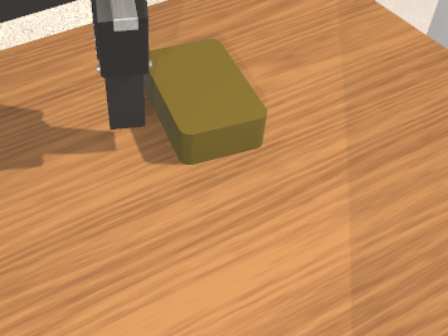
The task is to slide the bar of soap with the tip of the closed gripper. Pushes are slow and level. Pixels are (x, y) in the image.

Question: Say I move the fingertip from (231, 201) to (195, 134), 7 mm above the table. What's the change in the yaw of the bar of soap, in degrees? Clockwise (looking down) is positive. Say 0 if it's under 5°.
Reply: 12
